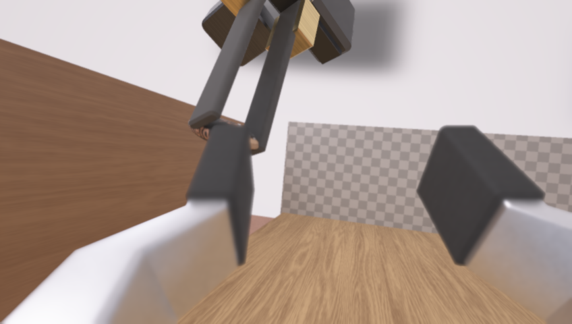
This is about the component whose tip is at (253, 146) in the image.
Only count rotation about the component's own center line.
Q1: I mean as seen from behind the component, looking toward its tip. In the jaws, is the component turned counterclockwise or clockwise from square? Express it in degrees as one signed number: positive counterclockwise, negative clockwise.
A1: -27
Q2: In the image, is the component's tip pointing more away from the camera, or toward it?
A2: toward
